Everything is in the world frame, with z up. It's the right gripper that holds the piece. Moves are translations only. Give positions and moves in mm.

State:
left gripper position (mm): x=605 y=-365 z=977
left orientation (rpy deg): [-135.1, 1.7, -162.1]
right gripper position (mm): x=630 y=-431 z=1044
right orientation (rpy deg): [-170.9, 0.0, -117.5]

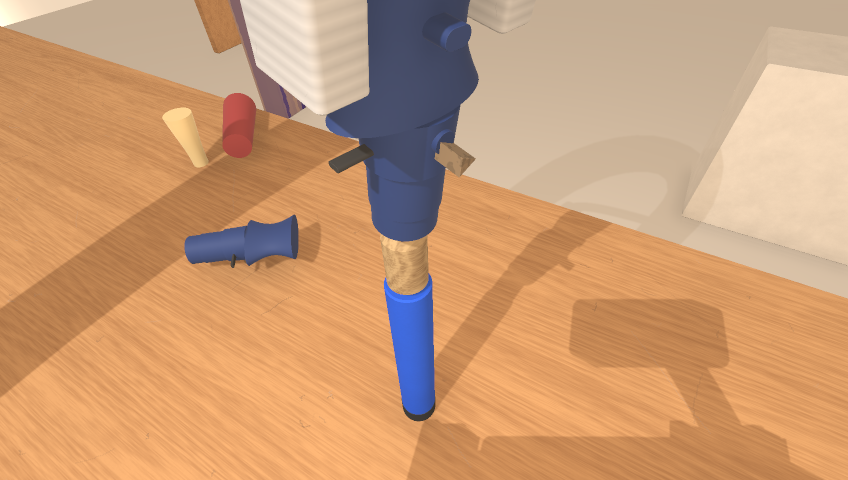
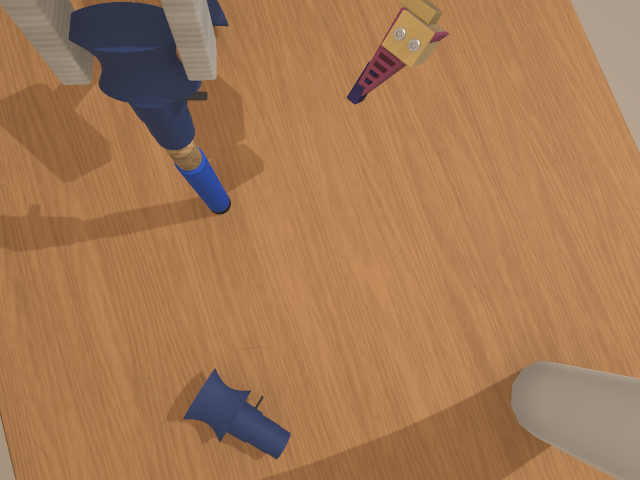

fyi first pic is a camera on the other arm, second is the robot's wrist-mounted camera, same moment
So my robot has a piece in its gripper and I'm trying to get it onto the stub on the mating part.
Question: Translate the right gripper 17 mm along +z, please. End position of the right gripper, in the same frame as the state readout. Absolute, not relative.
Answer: x=630 y=-431 z=1061
